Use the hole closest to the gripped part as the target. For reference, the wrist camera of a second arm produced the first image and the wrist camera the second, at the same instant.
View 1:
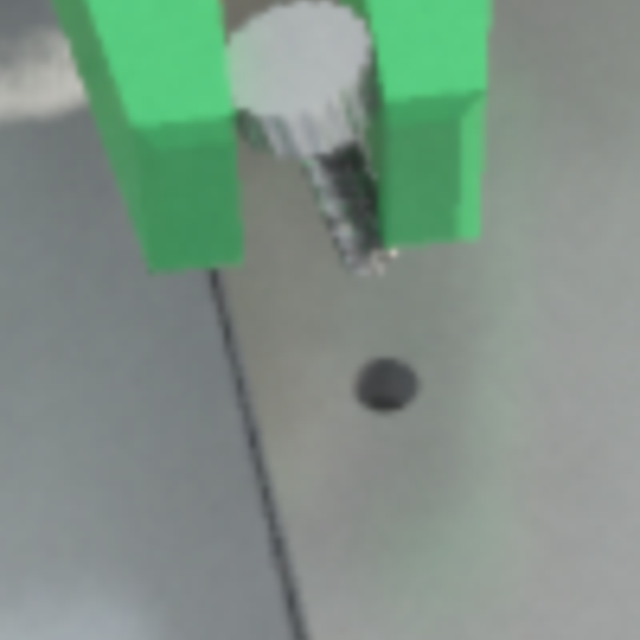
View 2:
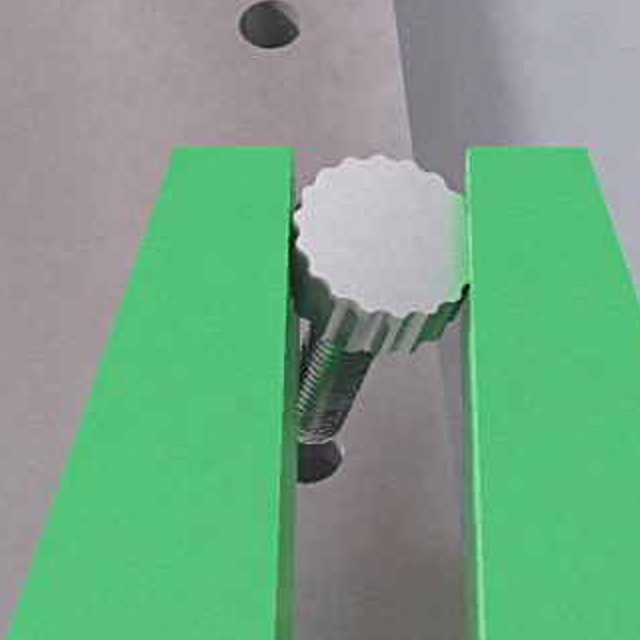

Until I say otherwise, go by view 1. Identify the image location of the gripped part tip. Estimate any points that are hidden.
[369, 251]
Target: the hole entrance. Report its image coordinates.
[385, 384]
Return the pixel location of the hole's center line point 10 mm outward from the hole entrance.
[385, 312]
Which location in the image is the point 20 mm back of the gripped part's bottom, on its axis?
[306, 91]
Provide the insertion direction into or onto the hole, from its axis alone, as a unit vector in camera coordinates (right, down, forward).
[0.06, 0.68, 0.73]
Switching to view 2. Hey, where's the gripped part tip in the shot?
[309, 415]
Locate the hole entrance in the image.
[307, 451]
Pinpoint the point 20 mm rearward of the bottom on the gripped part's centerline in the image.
[374, 267]
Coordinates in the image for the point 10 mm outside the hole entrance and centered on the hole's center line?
[302, 386]
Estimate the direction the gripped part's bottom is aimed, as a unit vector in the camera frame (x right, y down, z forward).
[-0.23, 0.50, 0.83]
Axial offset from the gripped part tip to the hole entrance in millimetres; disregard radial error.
13 mm
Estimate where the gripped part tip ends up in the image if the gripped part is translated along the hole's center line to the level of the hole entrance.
[314, 498]
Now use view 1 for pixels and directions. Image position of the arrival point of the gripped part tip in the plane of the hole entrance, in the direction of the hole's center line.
[370, 347]
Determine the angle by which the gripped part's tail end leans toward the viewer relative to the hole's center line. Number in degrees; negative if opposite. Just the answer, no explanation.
0.9
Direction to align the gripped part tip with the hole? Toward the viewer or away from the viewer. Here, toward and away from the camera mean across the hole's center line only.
Toward
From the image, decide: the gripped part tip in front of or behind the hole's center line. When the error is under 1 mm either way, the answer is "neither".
Behind
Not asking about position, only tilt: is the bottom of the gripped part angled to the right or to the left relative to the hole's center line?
Right
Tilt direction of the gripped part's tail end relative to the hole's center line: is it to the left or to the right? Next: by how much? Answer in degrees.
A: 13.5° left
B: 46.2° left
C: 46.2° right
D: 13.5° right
A
